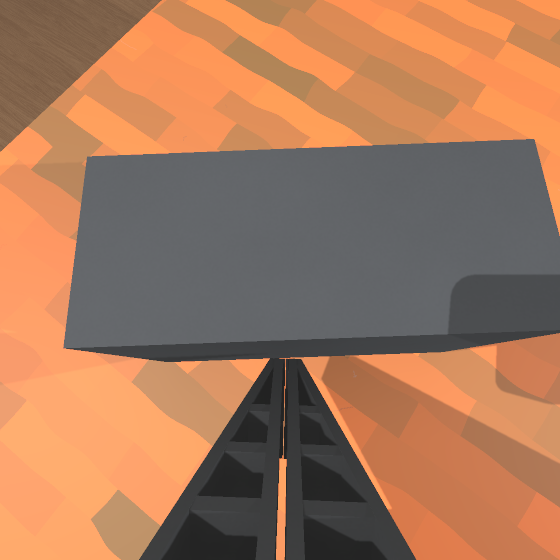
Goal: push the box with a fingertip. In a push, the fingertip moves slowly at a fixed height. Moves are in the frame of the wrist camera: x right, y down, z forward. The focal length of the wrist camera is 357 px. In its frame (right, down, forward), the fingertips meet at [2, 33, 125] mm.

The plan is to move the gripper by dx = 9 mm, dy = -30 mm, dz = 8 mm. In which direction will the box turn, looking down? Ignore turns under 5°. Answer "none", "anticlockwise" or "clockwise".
none

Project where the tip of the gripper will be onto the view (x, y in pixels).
[309, 286]

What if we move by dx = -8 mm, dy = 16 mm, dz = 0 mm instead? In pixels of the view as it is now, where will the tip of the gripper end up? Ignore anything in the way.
[261, 419]

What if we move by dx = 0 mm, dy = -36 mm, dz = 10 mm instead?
[285, 270]

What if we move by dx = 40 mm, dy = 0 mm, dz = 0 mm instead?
[399, 372]

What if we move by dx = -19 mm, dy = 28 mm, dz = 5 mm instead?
[233, 446]

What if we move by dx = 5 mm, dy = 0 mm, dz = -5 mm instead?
[299, 376]

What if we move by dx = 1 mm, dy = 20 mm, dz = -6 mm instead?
[289, 437]

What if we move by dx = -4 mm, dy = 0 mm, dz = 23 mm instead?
[275, 358]
